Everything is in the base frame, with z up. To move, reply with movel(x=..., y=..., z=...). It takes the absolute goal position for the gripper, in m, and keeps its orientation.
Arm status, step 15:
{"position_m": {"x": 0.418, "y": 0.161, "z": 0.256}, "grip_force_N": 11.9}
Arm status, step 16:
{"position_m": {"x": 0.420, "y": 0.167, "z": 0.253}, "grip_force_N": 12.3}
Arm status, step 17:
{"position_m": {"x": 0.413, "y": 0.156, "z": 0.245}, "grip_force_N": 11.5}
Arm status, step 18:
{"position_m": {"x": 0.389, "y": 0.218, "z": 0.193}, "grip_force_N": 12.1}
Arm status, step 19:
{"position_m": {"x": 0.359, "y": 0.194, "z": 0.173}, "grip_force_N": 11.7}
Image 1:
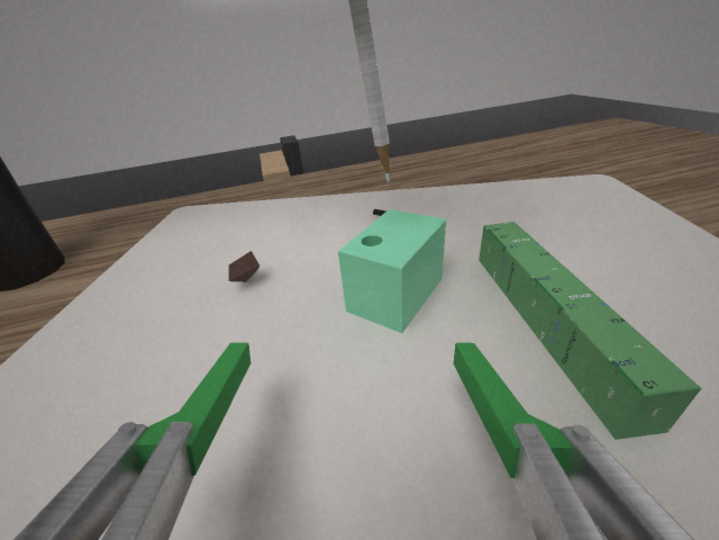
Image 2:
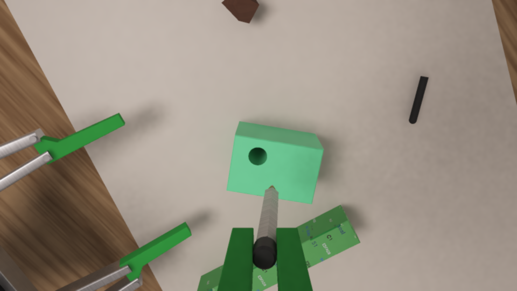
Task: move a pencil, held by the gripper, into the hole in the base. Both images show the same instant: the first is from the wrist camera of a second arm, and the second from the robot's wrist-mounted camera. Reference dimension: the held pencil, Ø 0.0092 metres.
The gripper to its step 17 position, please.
movel(x=0.413, y=0.156, z=0.245)
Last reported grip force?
11.7 N
